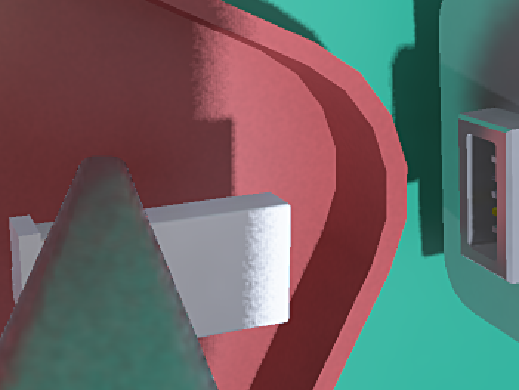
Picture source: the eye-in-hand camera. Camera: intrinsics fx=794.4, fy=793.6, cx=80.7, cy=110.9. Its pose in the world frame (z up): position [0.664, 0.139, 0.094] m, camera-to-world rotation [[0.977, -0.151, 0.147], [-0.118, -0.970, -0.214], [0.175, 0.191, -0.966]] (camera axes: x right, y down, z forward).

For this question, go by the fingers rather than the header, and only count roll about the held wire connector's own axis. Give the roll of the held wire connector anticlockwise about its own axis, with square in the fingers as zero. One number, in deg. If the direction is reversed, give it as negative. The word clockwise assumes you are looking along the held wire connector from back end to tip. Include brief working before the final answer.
Across its tip, its midline runs from [279, 312] to [281, 196]
Square in the fingers, that would run from [273, 306] to [287, 201]
So it's rolled about 11° anticlockwise
So: 11

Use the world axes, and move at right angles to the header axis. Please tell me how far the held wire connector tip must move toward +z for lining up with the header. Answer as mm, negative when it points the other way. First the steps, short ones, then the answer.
Move toward the bottom of the picture ≈ -2.2 mm, along [0.00, -0.91, 0.42]
Move away from the viewer ≈ -0.8 mm, along [0.00, -0.42, -0.91]
z: -2.2 × 0.42 + -0.8 × -0.91 = -0.2 mm
So: -0.2

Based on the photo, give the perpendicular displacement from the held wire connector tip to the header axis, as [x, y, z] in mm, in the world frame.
[0.0, 2.3, -0.1]

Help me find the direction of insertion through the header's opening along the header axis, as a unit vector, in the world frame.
[1.00, 0.00, 0.00]

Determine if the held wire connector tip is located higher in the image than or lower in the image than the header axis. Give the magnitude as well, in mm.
2.2 mm lower

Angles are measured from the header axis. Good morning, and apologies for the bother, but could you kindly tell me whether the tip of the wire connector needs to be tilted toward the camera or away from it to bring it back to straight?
Toward

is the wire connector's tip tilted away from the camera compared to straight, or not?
yes

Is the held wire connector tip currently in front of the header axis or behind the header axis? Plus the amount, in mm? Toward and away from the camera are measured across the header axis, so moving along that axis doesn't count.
0.8 mm behind

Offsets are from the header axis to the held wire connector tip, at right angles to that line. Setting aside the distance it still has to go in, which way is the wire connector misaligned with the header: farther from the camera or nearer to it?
Farther

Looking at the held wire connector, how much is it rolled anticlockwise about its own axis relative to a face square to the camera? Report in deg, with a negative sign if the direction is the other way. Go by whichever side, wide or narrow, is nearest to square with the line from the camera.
-27

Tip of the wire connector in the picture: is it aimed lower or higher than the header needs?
lower

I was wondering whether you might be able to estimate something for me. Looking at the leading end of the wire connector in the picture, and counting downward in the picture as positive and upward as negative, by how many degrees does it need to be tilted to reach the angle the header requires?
-2°

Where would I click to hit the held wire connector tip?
[280, 255]

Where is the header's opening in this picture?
[481, 197]

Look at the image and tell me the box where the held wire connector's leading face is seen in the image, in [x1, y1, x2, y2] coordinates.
[269, 190, 292, 322]

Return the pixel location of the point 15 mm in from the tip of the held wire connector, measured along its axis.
[144, 277]

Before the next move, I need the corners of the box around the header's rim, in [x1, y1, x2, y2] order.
[466, 133, 496, 262]

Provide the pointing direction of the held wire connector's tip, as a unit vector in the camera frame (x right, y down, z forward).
[0.97, -0.10, 0.24]

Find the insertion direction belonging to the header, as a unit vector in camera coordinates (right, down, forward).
[0.98, -0.15, 0.15]

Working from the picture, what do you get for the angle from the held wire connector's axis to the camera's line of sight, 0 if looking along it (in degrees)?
64

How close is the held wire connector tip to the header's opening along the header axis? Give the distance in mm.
23.3 mm

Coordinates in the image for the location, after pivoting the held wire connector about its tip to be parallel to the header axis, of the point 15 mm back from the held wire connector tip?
[141, 282]

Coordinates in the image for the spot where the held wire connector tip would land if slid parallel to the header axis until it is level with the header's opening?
[482, 217]
